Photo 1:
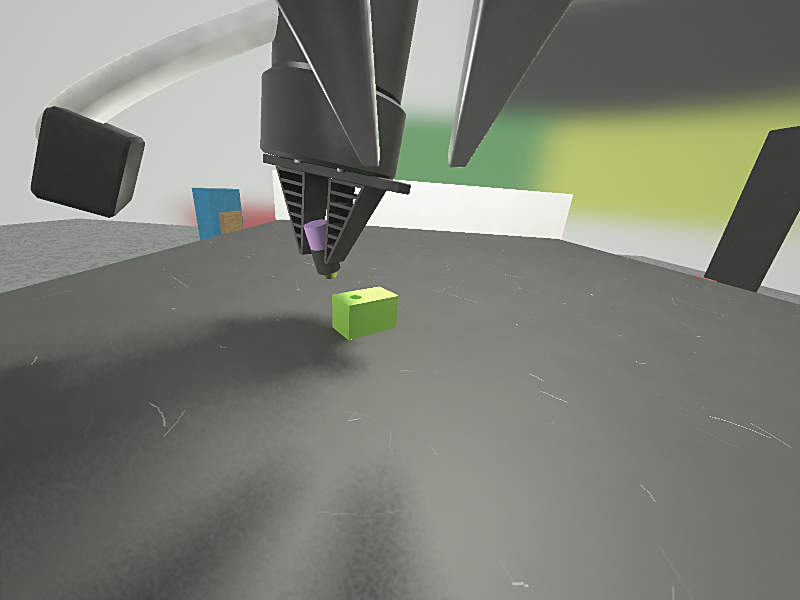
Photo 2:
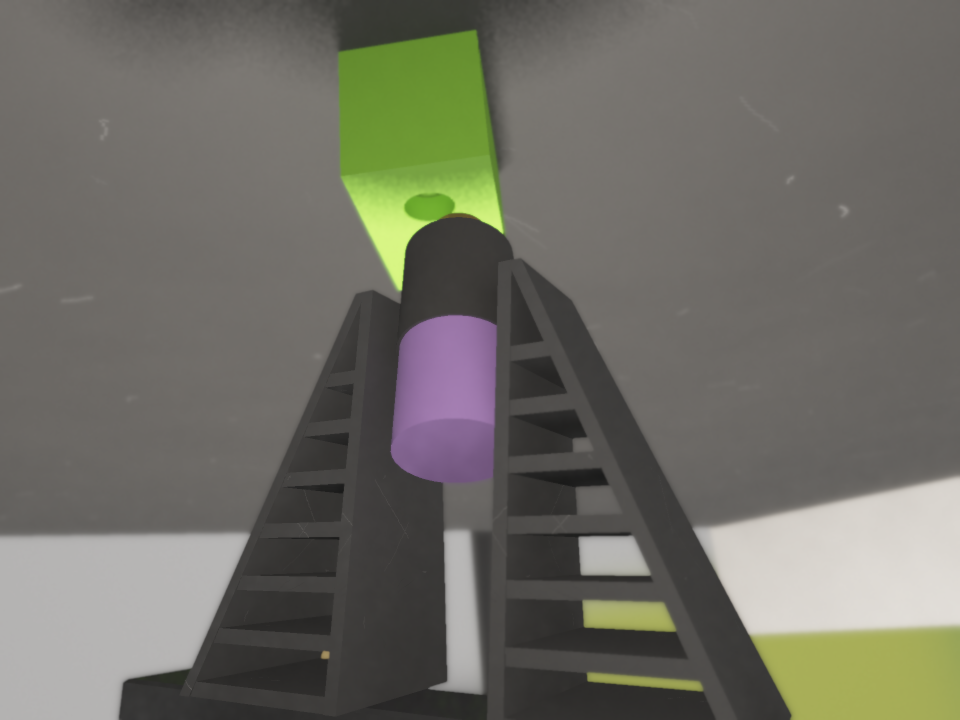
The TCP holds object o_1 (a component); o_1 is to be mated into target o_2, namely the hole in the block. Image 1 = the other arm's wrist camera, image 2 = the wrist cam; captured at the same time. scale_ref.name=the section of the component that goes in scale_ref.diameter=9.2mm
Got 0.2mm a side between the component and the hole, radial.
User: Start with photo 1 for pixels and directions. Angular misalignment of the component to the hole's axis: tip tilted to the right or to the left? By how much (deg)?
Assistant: Right, 14°

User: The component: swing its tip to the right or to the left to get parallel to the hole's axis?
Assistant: Left

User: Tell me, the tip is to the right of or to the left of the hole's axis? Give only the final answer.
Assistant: Left

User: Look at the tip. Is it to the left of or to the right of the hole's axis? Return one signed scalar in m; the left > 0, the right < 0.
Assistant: 0.018

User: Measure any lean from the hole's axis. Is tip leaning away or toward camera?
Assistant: away

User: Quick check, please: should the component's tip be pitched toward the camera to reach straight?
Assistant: Yes

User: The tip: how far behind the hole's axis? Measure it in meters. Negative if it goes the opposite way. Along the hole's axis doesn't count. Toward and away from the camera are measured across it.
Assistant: -0.002

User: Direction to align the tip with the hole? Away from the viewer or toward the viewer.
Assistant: Away
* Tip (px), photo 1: (331, 276)
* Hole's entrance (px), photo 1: (355, 296)
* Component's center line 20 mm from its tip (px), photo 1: (323, 251)
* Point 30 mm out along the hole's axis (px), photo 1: (356, 258)
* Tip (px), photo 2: (459, 233)
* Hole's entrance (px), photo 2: (429, 208)
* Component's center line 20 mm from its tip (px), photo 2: (457, 331)
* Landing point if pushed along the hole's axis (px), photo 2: (452, 145)
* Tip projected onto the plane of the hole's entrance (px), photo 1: (331, 297)

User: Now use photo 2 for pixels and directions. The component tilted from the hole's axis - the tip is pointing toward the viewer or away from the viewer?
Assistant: Away

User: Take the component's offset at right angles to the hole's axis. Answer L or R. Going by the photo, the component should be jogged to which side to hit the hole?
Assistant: L

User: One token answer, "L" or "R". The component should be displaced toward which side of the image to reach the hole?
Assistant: L
